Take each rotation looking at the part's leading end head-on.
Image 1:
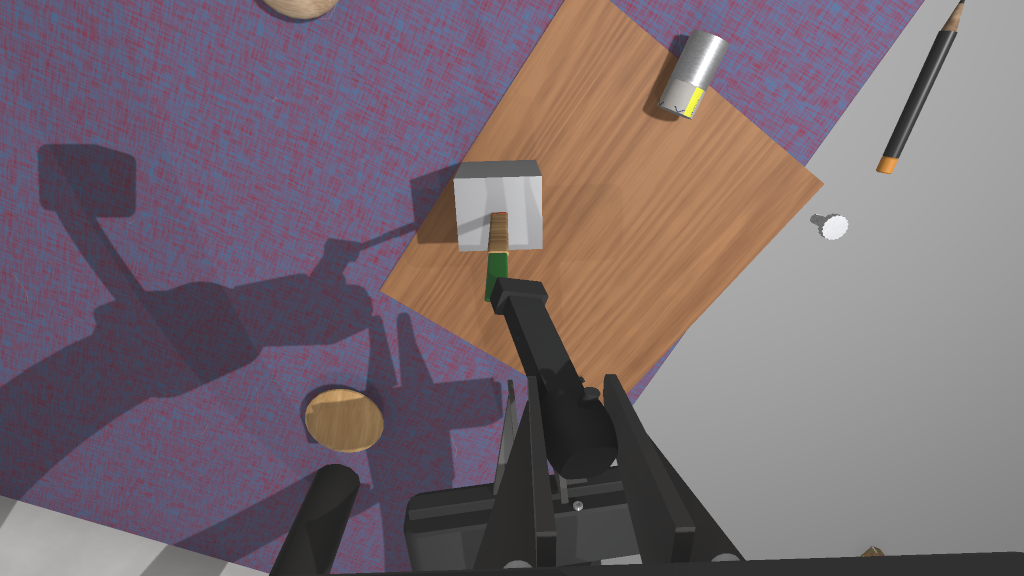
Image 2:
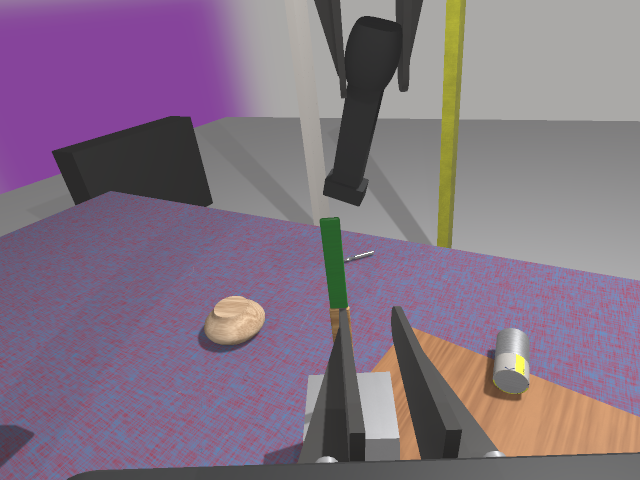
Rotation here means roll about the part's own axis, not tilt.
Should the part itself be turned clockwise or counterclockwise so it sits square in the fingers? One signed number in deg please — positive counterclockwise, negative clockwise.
-20

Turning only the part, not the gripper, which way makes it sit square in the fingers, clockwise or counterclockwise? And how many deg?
Clockwise, 20°

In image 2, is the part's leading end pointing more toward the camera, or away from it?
Away
